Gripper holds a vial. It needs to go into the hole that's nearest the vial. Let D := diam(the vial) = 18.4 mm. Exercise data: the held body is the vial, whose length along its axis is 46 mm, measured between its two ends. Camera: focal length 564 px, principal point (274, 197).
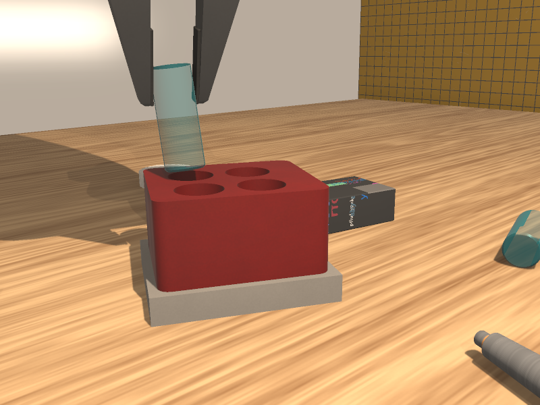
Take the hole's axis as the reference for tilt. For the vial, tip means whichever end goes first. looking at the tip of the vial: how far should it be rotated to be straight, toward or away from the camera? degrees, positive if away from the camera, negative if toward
+7°
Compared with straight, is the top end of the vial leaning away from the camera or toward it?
Away
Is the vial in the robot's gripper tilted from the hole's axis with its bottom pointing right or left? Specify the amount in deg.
right, 6 degrees
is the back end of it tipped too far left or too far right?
left
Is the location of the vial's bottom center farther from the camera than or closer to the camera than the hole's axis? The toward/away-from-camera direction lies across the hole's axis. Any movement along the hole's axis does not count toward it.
closer
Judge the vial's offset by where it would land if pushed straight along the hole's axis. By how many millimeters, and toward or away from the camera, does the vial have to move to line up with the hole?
3.2 mm away from the camera.
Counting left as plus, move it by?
-2.1 mm
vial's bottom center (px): (185, 169)
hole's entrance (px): (190, 175)
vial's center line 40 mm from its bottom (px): (171, 80)
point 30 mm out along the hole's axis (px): (187, 110)
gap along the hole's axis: 3.8 mm
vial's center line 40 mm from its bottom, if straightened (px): (181, 79)
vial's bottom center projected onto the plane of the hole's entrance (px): (186, 177)
